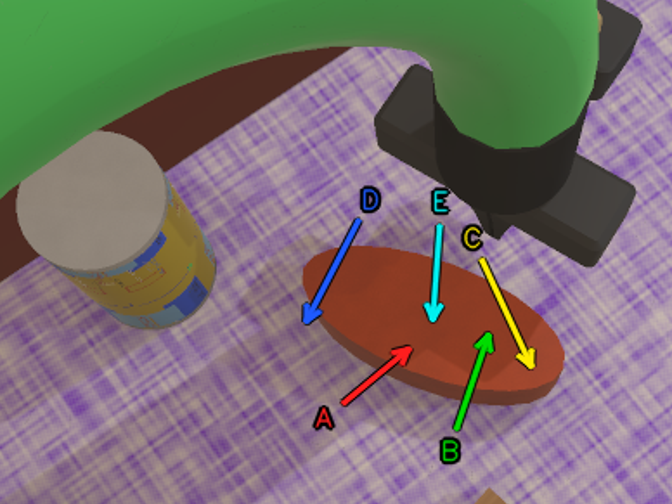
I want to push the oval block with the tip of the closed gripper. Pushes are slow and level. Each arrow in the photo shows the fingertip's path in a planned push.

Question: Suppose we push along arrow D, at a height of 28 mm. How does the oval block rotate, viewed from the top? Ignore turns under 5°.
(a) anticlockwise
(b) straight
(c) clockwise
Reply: a
